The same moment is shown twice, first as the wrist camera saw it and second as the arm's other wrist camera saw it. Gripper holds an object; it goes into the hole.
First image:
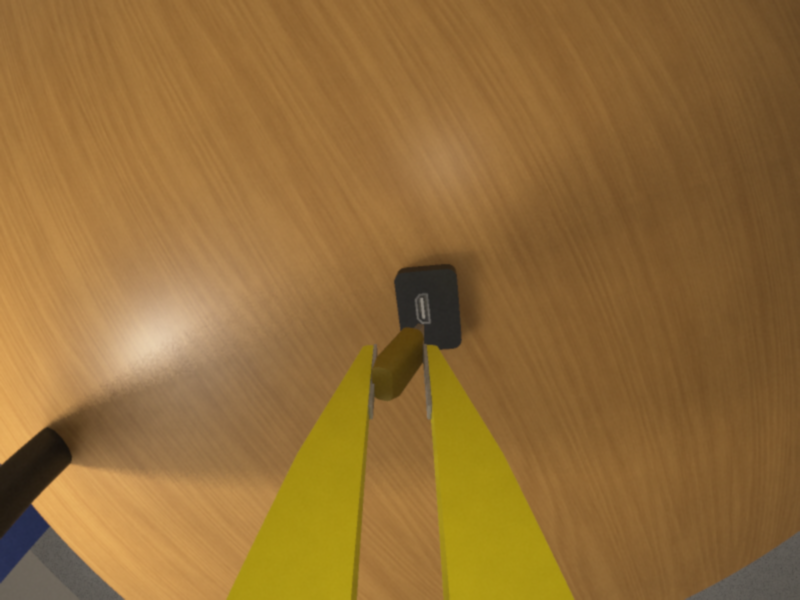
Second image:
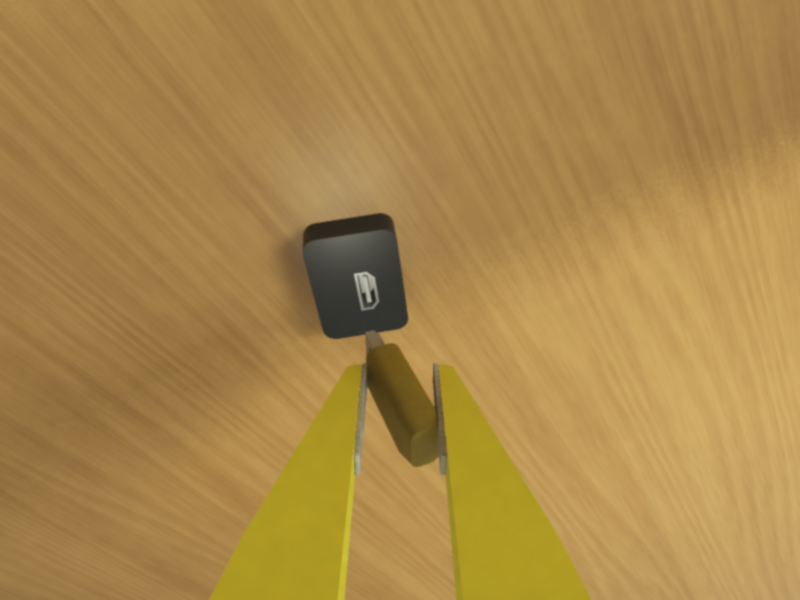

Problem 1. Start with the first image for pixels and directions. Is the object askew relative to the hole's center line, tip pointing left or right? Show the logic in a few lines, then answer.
Tip at (419,338)
30 mm back along its center line: (393,370)
If it were straight, that would be at (414,370)
The difference has a component of 20.5 px left
At about 2.66 px/mm, that's 20.5 / 2.66 = 7.7 mm
Its rear end leans asin(7.7 / 30) = 15° that way, so its tip points right
=> right

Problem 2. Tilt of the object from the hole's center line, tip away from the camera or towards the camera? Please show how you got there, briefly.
Tip at (419,338)
30 mm back along its center line: (393,370)
If it were straight, that would be at (414,370)
The difference has a component of 3.9 px away from the camera
At about 2.32 px/mm, that's 3.9 / 2.32 = 1.7 mm
Its rear end leans asin(1.7 / 30) = 3° that way, so its tip points towards the camera
=> towards

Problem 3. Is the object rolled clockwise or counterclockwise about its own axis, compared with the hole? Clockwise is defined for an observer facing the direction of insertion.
clockwise

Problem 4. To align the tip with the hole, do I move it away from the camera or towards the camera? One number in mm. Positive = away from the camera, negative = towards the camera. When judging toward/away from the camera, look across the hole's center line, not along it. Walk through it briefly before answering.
The first image: tip at (419,338), hole at (422,308)
The second image: tip at (372,347), hole at (367,291)
Let g be the gap along the axis, d the offset away from the first image's camera, and s the offset to the right in the first image
s ≈ 0.5 mm
In the first image it looks 12.9 mm out along the axis: 0.35 g + 0.94 d = 12.9
In the second image it looks 17.4 mm out along the axis: 0.6 g - 0.79 d - 0.13 s = 17.4
Solving: g = 31.7 mm, d = 1.9 mm
=> -1.9
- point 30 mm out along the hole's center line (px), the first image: (419,332)
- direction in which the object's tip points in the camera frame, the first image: [0.36, -0.32, 0.87]
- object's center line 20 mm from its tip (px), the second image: (396,391)
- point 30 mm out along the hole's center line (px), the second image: (373,349)
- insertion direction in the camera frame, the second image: [-0.10, -0.61, 0.79]
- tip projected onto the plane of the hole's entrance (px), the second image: (366,286)
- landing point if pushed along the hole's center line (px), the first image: (422,312)
